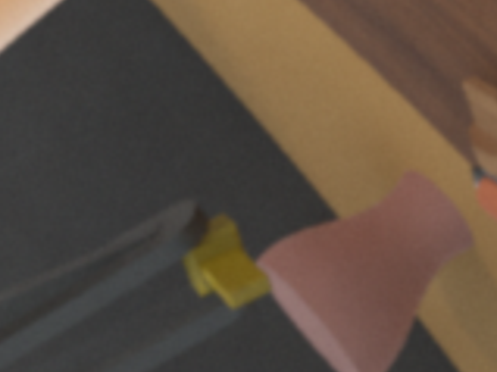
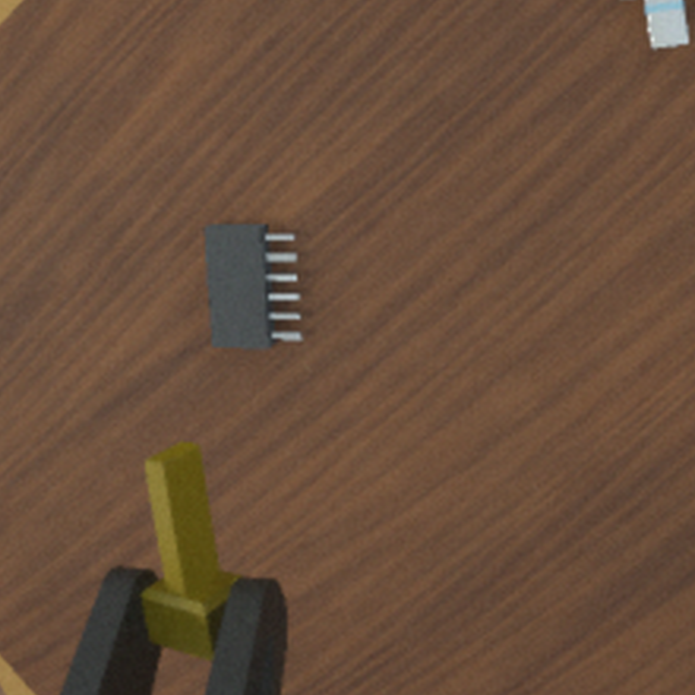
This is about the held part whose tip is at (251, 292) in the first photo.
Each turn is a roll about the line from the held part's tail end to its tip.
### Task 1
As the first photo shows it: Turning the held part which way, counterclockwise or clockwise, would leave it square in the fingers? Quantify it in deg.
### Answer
18° counterclockwise
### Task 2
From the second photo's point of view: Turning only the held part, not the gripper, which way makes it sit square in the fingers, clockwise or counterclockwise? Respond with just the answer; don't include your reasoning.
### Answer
Counterclockwise
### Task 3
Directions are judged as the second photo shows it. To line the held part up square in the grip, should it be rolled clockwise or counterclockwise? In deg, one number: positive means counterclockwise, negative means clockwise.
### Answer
18
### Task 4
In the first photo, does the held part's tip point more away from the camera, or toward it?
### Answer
Toward
